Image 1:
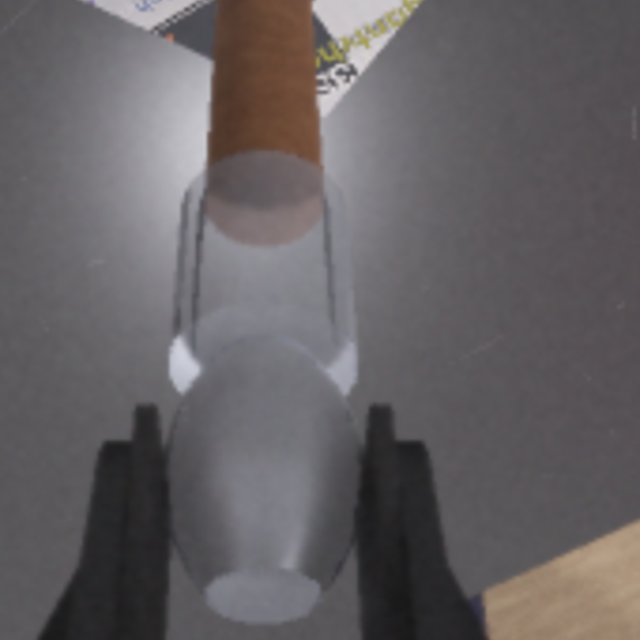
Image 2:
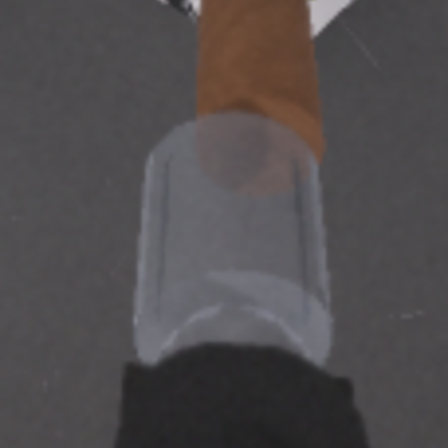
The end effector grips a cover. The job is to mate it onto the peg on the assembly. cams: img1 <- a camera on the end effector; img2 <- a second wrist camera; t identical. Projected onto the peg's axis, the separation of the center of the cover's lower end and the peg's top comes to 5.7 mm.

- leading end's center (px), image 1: (263, 214)
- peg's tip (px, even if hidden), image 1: (264, 203)
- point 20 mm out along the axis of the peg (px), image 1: (264, 322)
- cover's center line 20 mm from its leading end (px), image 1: (263, 342)
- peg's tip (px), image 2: (259, 148)
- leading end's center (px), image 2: (231, 178)
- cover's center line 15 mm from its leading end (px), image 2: (232, 275)
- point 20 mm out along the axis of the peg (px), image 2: (263, 272)
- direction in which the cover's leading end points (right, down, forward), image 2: [0.00, -0.78, 0.62]
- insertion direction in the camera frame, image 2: [0.00, -0.78, 0.62]
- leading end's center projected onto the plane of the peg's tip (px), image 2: (231, 146)
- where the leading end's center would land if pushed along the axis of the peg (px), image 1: (263, 182)

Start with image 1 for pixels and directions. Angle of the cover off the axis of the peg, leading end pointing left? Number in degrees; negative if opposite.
0

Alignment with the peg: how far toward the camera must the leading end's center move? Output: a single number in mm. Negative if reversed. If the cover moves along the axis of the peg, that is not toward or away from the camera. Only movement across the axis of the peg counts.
-3.2

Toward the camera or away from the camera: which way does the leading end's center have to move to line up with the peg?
away

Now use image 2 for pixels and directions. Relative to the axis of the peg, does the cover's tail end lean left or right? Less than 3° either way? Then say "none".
none
